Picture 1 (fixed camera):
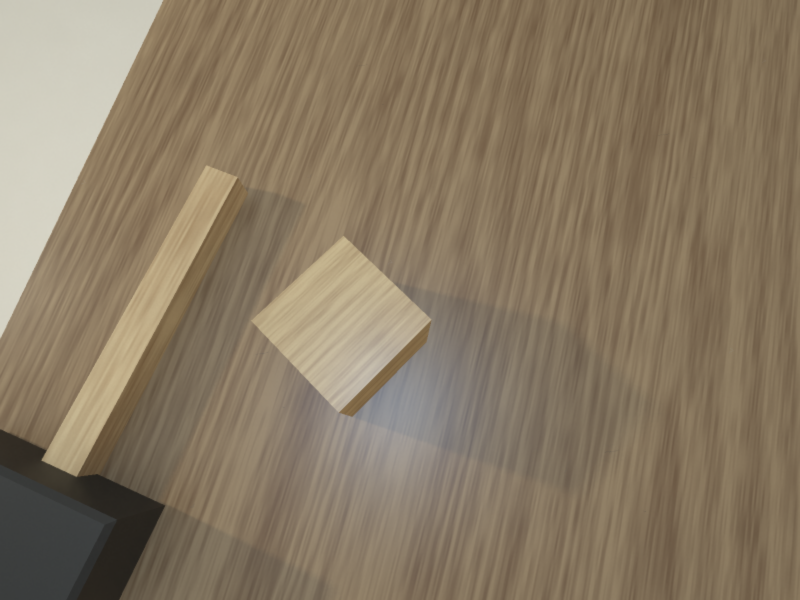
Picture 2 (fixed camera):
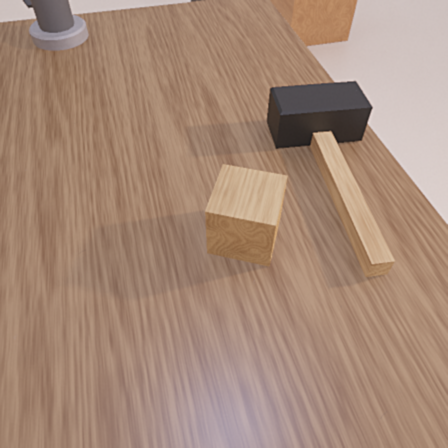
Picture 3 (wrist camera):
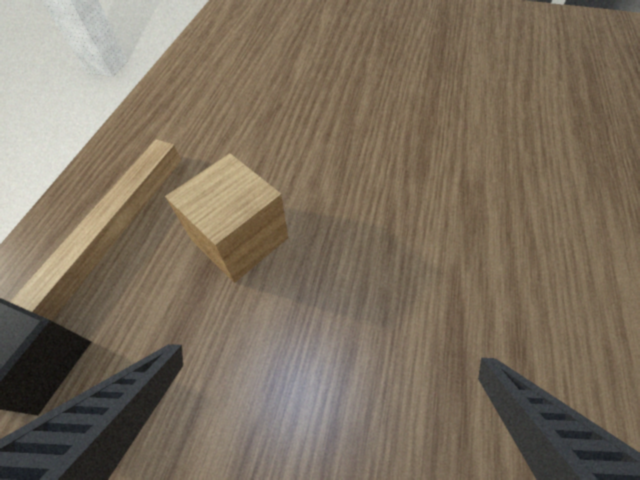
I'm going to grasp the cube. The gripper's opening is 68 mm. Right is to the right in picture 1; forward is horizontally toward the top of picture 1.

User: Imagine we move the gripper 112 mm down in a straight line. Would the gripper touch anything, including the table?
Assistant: No.
